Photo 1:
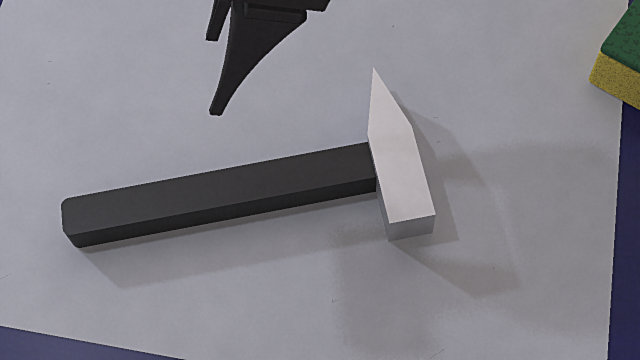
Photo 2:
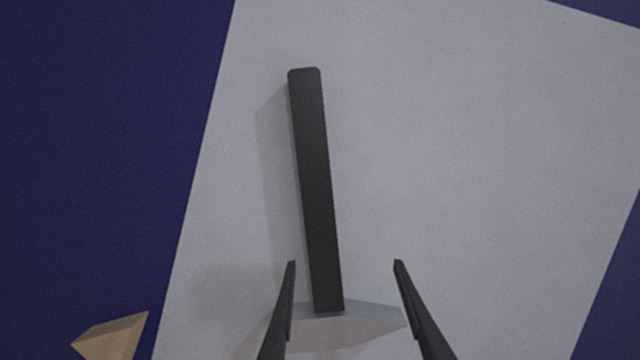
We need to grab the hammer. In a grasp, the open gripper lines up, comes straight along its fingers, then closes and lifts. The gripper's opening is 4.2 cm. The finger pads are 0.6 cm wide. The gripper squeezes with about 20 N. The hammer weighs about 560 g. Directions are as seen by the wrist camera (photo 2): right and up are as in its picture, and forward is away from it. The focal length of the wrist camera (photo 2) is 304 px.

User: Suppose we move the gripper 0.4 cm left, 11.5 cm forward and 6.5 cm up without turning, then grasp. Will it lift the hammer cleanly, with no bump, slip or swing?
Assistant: No

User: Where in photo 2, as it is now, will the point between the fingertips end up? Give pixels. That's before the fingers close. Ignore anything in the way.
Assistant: [328, 145]

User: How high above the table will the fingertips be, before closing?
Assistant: 0.2 cm

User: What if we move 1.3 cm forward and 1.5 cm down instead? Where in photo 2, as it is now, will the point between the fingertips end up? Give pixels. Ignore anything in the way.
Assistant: [342, 288]

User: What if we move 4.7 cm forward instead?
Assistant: [338, 242]

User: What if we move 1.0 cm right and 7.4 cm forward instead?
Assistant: [350, 233]

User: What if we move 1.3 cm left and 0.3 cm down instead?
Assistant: [314, 270]

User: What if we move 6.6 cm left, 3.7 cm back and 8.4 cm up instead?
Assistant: [143, 28]

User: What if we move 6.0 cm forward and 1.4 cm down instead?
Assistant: [336, 259]

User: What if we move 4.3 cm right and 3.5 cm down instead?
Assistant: [444, 344]
